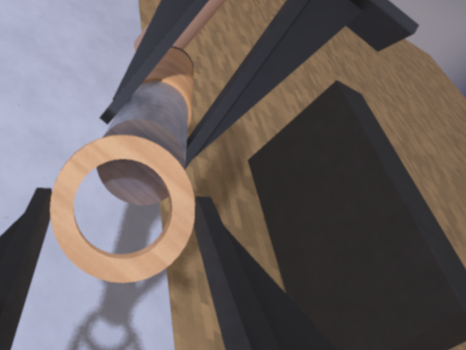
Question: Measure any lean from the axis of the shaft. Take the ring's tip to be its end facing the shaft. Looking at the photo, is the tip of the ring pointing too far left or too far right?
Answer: It's pointing too far left.
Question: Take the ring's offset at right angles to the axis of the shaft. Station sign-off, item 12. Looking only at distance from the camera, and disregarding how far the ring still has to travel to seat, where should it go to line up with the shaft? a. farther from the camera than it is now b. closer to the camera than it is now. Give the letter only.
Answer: b
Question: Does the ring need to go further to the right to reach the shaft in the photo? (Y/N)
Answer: Y
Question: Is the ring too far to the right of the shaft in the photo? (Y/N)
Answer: N
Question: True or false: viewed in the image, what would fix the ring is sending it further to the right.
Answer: True
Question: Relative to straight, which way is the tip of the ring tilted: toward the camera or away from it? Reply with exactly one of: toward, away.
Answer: away
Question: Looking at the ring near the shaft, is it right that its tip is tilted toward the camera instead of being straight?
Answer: No
